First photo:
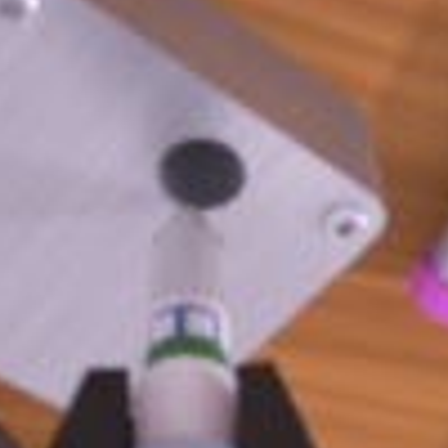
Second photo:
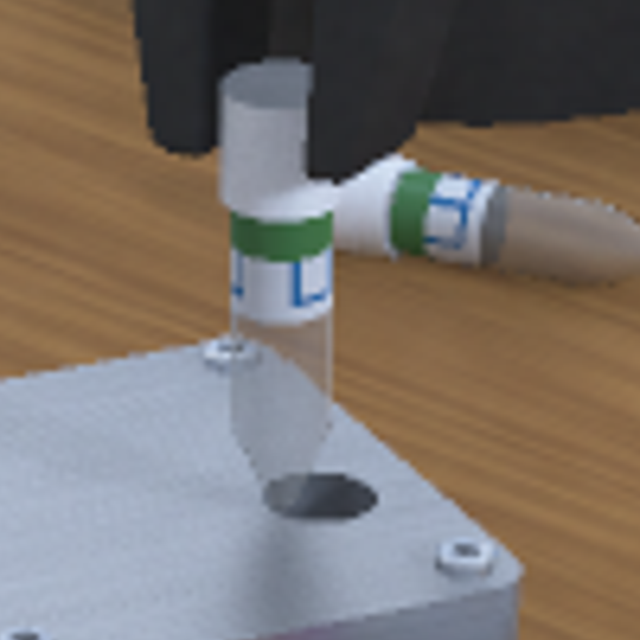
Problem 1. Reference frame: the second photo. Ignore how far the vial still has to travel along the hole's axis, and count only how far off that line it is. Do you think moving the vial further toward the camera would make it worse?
Yes
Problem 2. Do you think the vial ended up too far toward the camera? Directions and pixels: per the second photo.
Yes
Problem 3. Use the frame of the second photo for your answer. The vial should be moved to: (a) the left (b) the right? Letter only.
b
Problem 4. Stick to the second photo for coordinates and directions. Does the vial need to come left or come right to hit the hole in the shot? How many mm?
Right, 3.8 mm
